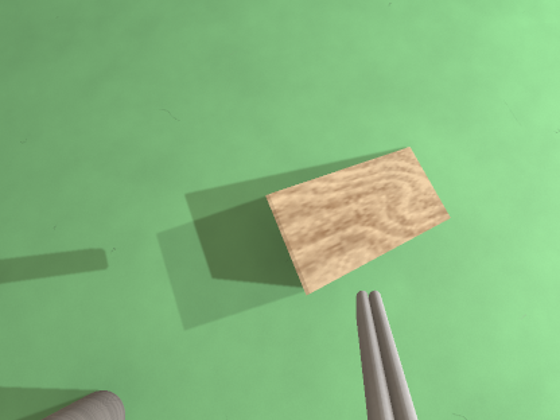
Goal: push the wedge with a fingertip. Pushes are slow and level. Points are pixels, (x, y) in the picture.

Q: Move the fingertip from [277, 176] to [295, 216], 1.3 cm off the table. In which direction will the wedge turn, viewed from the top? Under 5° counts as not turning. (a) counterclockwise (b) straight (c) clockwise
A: a
